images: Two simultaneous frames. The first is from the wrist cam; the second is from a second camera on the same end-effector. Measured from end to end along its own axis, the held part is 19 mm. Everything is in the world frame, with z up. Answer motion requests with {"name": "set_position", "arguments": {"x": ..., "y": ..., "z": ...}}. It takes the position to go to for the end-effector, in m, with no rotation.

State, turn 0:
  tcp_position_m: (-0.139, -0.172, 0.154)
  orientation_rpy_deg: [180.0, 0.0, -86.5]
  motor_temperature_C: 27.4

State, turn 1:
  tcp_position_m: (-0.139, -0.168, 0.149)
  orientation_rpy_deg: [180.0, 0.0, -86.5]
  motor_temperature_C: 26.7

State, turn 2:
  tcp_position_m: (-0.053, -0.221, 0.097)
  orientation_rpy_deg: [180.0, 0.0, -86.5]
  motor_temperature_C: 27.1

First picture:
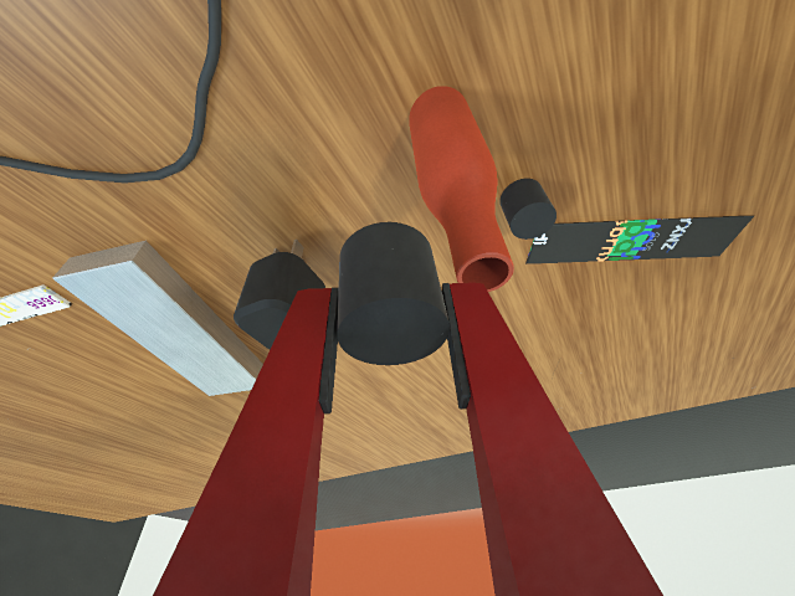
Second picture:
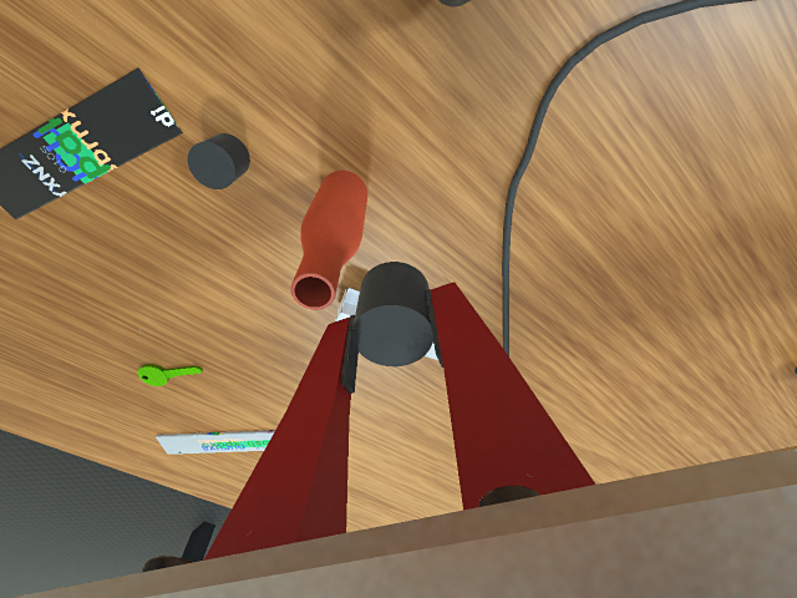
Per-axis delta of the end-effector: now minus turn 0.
(0.086, -0.049, -0.057)
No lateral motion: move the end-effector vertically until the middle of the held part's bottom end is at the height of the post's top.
{"name": "set_position", "arguments": {"x": -0.053, "y": -0.221, "z": 0.095}}
